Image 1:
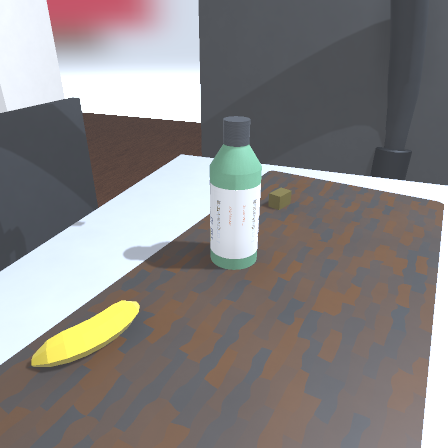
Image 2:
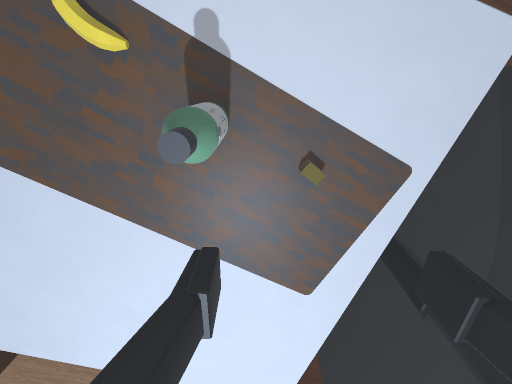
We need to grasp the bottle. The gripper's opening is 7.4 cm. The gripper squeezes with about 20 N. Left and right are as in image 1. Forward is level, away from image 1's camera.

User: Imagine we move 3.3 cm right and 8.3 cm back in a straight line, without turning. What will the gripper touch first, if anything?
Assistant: Nothing
